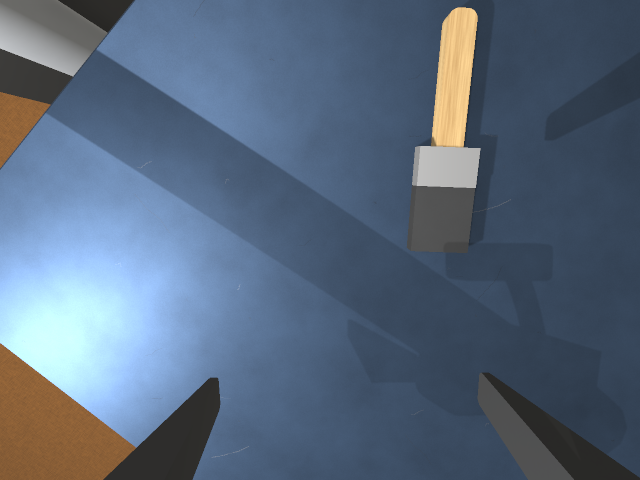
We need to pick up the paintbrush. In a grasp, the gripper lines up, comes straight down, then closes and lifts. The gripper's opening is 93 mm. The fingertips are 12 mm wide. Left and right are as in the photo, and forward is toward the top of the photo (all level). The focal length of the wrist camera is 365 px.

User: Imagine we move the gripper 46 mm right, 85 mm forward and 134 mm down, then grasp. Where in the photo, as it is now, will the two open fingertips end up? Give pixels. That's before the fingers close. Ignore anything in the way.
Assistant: [333, 159] and [471, 156]

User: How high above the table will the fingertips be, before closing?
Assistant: 7 mm

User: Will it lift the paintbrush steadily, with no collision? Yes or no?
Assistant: No

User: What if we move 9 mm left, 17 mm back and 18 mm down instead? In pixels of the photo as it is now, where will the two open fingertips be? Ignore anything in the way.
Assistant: [211, 401] and [434, 397]

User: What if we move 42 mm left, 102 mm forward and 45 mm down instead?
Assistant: [135, 111] and [353, 108]

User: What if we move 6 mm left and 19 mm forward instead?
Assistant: [200, 342] and [466, 337]

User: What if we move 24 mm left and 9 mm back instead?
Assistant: [153, 413] and [409, 408]

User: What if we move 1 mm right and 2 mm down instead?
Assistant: [223, 387] and [478, 382]

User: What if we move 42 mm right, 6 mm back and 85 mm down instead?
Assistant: [328, 314] and [485, 311]

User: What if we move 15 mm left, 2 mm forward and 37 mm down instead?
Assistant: [206, 338] and [410, 334]

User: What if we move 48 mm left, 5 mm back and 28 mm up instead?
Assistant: [27, 467] and [353, 460]
